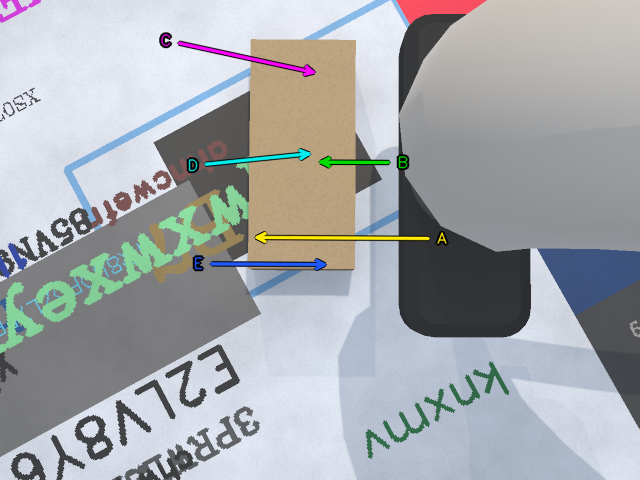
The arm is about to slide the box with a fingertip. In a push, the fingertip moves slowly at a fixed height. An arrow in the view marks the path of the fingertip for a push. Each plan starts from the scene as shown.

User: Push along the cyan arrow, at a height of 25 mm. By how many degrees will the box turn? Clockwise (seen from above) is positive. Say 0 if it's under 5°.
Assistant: 0

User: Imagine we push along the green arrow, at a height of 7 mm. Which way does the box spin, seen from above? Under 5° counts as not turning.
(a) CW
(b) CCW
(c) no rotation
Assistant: c
